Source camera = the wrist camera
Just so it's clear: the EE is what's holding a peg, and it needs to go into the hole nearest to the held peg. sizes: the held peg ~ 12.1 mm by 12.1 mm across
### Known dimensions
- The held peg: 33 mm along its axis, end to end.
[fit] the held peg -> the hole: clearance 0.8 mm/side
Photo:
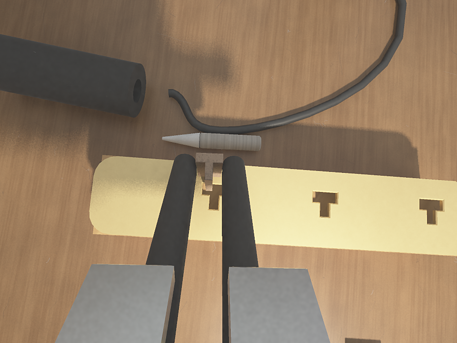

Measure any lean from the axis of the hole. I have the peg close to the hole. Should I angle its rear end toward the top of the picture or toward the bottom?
Bottom
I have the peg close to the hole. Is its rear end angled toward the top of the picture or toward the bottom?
Top
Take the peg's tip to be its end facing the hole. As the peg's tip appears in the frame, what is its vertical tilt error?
Tip tilted down
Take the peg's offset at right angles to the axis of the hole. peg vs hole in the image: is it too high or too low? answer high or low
high
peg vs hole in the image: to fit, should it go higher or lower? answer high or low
low
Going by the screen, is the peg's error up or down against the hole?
The error is up on the screen.
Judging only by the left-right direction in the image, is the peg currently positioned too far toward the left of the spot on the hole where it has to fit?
Yes
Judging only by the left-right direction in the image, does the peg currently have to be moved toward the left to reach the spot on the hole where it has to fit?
No
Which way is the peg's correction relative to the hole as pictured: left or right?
Right
